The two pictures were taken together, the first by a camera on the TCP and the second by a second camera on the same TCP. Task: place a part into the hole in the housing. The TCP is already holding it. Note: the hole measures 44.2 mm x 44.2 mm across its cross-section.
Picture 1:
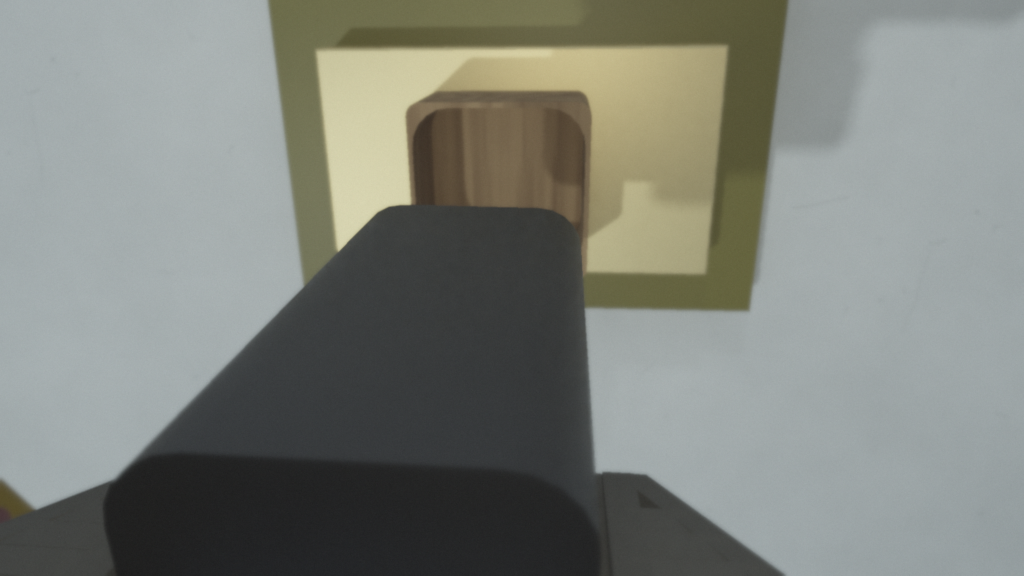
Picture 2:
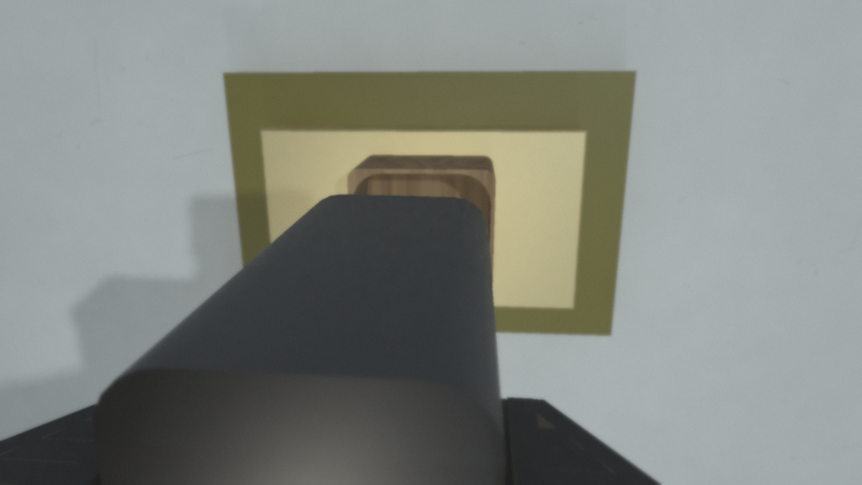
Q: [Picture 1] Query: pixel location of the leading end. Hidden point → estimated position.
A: [471, 309]

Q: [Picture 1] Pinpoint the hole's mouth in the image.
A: [498, 194]

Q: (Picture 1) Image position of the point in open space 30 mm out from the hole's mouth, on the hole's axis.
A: [486, 227]

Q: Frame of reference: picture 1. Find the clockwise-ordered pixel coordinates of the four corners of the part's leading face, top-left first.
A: [359, 203], [583, 208], [574, 407], [373, 398]

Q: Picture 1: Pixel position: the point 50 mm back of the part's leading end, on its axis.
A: [417, 474]

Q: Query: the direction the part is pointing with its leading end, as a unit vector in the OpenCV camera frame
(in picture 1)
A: [0.08, -0.36, 0.93]

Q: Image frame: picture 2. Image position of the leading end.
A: [397, 282]

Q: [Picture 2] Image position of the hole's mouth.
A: [421, 241]

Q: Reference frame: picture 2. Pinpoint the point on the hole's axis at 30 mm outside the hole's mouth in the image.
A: [411, 273]

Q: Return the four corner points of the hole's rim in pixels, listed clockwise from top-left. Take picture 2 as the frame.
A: [350, 172], [491, 174], [488, 306], [356, 302]

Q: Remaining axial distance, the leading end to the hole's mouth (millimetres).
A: 57.7 mm

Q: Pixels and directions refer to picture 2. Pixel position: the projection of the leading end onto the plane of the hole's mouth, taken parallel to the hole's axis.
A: [420, 217]

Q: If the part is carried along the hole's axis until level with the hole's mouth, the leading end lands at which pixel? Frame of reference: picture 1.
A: [499, 224]

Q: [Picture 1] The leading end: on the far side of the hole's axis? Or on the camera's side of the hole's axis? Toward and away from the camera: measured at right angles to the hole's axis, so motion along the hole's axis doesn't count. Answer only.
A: Far side

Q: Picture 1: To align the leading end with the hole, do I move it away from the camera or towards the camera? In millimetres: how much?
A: Towards, 7.4 mm

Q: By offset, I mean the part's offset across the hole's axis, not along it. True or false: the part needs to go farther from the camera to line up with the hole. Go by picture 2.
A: True
